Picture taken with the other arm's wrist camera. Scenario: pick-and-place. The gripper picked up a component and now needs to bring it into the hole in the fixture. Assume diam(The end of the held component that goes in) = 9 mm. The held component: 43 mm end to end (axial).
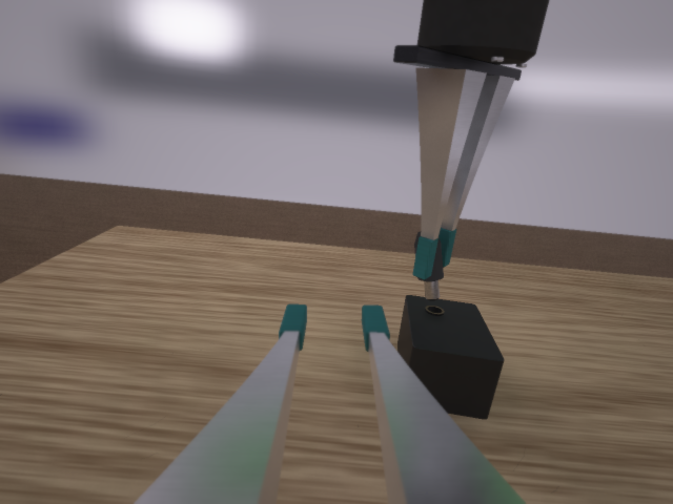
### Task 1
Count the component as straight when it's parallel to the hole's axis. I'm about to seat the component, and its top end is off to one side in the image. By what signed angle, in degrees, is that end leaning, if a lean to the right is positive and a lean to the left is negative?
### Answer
-15.5°
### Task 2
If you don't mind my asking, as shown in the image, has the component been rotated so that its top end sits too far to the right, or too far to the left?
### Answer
Its top end sits 15.5° too far to the left.
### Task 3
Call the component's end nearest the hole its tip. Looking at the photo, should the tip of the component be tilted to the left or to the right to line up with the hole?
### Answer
To the left.
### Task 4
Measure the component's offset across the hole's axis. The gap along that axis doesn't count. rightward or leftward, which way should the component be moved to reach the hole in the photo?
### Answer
rightward
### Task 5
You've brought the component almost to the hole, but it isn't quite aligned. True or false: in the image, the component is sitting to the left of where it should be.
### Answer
True
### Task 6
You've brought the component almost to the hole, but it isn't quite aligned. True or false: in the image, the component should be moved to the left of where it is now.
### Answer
False
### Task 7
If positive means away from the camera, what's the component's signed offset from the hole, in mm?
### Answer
-7.5 mm
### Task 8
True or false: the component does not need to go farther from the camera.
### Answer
False
